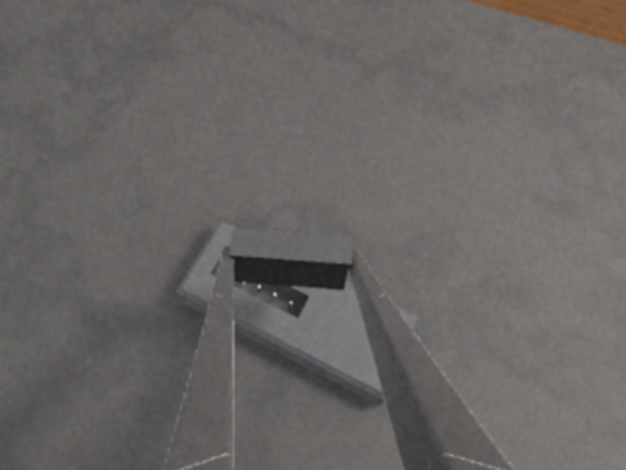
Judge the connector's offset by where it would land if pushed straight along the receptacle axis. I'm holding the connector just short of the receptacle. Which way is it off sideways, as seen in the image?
Right.

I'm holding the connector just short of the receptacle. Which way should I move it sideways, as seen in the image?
Left.

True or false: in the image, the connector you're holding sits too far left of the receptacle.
False

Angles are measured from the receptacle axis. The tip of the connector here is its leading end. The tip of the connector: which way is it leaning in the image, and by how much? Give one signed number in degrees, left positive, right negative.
-3.0°

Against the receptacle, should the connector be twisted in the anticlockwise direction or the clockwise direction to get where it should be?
clockwise

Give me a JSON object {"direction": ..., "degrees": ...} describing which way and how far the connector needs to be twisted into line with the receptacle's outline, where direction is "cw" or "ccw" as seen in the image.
{"direction": "cw", "degrees": 22.2}

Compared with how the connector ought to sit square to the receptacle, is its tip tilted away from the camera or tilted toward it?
Toward it

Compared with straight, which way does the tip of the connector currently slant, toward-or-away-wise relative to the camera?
Toward the camera

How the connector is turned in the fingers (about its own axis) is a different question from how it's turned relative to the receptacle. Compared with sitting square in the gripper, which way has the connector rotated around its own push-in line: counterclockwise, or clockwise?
It has rotated clockwise, by 6.0 degrees.

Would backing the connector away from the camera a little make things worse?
No

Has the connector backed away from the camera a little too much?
No

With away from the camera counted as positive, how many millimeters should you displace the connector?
4.3 mm
